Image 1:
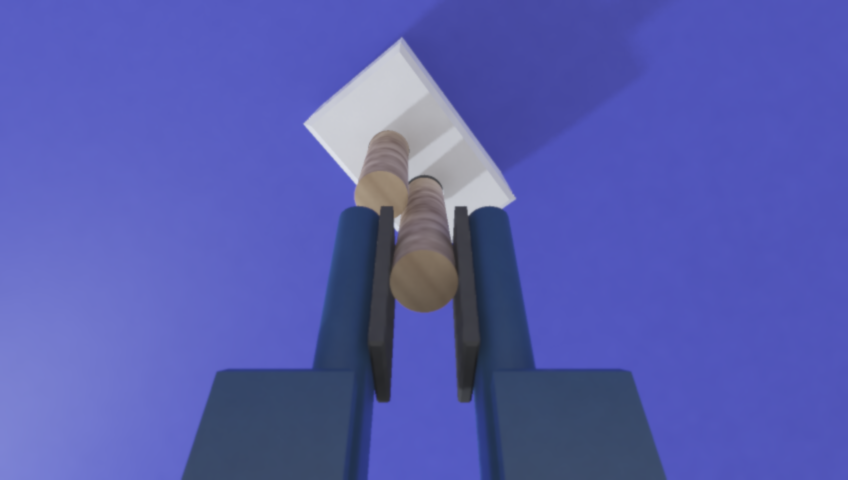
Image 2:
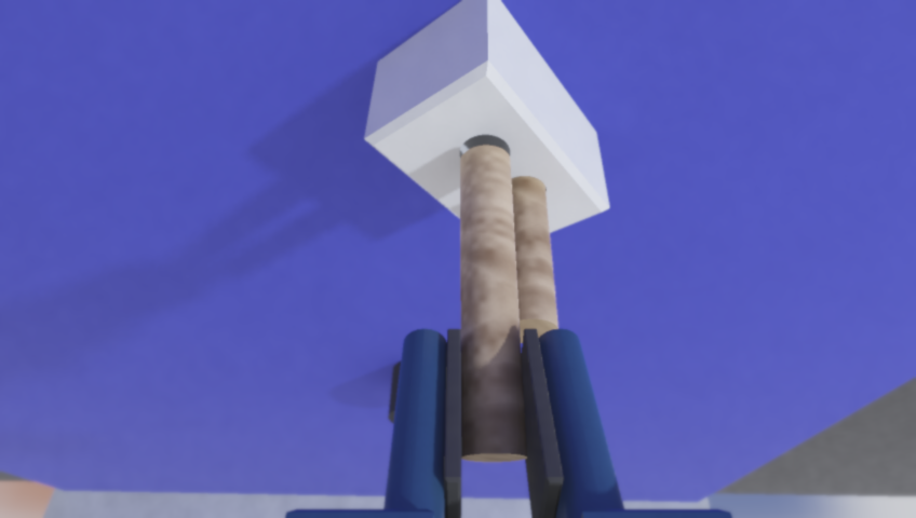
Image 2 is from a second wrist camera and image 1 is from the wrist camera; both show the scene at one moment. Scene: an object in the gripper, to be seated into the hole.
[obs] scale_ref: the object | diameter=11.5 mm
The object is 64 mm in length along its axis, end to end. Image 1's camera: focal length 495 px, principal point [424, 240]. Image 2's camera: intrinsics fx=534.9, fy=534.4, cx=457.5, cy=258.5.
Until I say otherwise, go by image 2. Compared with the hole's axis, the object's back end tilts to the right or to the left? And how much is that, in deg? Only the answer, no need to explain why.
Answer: right, 1.1°

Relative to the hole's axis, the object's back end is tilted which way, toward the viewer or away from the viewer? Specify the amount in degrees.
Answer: away, 6.9°

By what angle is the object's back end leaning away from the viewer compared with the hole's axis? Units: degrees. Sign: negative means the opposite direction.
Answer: +6.9
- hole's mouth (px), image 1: [423, 193]
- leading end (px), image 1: [423, 197]
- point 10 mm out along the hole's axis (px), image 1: [424, 205]
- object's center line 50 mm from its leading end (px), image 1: [423, 254]
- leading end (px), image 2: [485, 161]
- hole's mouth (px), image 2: [484, 153]
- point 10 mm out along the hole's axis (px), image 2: [485, 185]
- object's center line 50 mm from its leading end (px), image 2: [491, 377]
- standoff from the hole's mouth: 3 mm
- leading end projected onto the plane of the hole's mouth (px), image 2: [485, 153]
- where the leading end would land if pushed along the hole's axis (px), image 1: [423, 194]

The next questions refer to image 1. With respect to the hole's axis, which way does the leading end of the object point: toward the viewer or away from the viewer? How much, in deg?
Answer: away, 6.9°

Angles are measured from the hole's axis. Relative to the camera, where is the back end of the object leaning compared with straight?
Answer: Toward the camera
